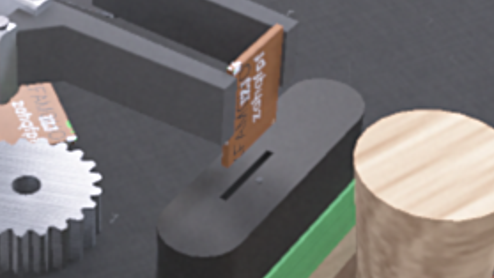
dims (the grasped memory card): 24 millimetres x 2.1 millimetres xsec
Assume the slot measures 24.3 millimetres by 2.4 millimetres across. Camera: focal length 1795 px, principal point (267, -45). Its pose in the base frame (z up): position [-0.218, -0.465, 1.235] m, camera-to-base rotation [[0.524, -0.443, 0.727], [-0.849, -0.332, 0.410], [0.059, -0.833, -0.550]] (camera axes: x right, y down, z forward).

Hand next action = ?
It's lined up and straight, so push it straight in.
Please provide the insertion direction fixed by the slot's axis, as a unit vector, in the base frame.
[0.00, 0.00, -1.00]
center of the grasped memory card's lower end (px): (249, 143)
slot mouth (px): (247, 174)
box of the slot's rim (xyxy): [218, 149, 274, 201]
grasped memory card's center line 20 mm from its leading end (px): (253, 83)
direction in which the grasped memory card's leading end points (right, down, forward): [-0.06, 0.83, 0.55]
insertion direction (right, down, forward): [-0.06, 0.83, 0.55]
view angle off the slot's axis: 49.6 deg
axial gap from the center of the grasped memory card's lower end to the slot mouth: 10.9 mm
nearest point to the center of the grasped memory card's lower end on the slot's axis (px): (249, 143)
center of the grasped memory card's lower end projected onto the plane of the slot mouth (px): (246, 174)
